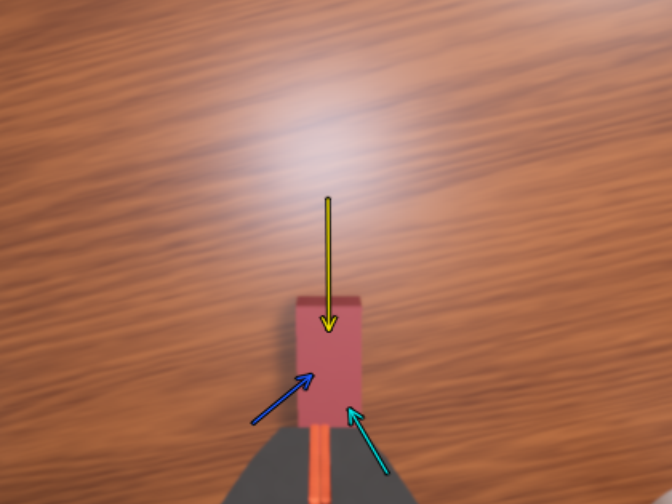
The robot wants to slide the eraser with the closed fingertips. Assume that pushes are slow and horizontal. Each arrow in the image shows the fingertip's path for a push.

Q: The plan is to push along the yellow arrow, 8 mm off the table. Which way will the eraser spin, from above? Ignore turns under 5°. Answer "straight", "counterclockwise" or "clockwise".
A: straight

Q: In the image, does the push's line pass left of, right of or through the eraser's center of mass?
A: Through it

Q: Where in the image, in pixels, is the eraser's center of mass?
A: [329, 375]

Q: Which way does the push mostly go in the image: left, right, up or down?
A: down

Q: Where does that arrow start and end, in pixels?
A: From [327, 198] to [328, 330]
